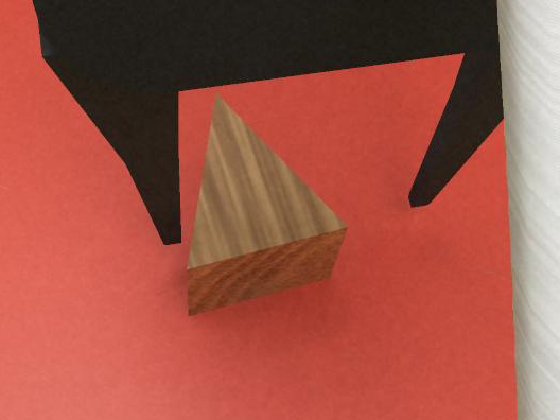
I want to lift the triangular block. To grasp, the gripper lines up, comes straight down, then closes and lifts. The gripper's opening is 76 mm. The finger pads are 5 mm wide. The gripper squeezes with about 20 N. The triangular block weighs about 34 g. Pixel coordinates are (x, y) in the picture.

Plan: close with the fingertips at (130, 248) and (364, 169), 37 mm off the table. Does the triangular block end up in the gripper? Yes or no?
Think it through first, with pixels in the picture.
Way in: clear.
The fingers overlap it by 5 mm from their tips.
Width at the pads: 36 mm
Once gripped, the pads press on it about 25° from head-on.
Weight: about 34 g
Center of mass: (246, 222), 3 mm horizontally from the middle of where it's gripped
The pads can hold that.
Answer: Yes
